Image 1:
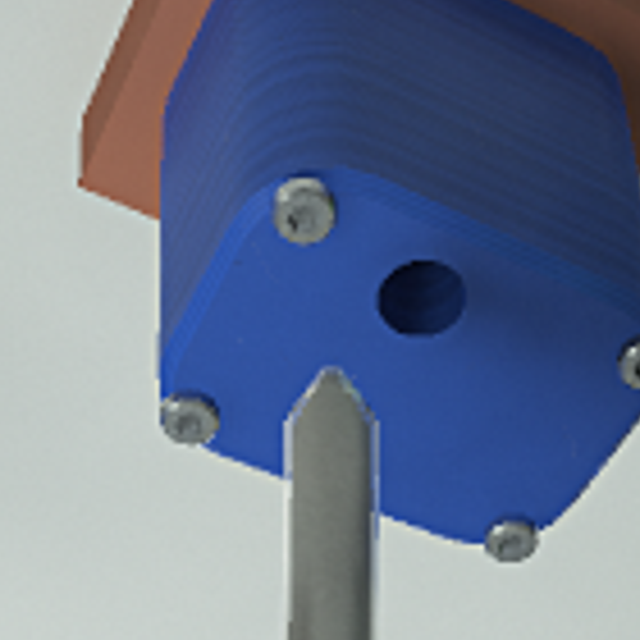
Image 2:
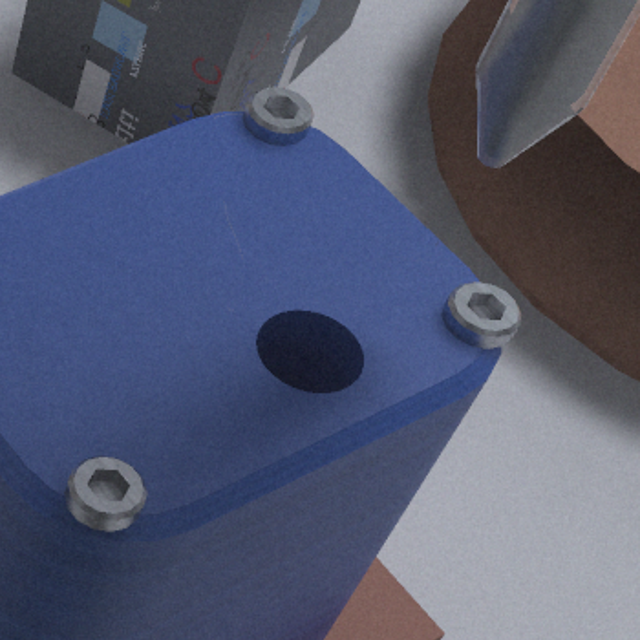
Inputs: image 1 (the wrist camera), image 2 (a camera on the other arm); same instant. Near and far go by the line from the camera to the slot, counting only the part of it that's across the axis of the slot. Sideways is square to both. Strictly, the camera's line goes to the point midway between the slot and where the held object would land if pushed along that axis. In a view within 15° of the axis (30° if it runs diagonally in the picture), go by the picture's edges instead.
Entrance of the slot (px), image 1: (421, 299)
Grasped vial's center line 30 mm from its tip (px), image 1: (331, 590)
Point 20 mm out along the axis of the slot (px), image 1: (433, 425)
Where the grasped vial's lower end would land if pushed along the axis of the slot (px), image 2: (410, 307)
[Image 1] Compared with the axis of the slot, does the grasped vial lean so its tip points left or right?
Right
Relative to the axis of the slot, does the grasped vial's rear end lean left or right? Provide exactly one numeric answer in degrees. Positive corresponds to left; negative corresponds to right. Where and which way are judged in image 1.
2.2
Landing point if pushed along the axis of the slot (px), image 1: (325, 255)
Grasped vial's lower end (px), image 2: (491, 158)
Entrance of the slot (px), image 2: (310, 351)
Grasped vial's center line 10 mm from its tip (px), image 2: (543, 62)
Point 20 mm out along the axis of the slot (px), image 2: (387, 191)
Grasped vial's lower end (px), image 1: (331, 373)
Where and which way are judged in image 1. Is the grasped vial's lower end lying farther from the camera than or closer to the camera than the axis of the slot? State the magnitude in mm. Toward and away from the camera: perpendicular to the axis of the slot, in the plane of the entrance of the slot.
Closer, 6.5 mm
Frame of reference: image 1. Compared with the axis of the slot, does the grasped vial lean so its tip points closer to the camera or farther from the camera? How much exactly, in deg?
Farther, 0.2 deg
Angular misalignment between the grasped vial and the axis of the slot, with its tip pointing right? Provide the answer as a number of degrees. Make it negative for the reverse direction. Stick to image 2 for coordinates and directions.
-0.1
